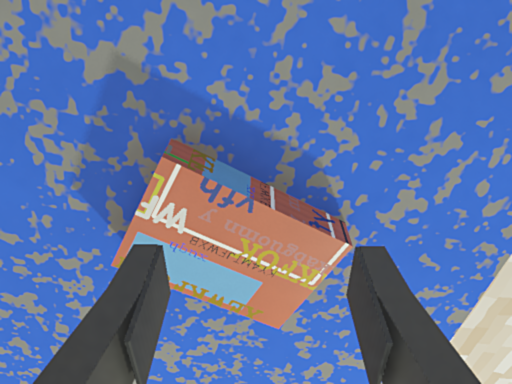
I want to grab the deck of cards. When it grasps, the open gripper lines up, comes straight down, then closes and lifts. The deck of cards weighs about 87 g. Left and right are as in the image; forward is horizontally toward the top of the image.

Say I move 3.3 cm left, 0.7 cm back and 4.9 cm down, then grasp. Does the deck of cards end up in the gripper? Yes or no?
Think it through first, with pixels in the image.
Open fingertips: [120, 205] and [253, 206]
Their height above the table: 0.7 cm
Way in: a finger hits the deck of cards at [254, 199].
Answer: No
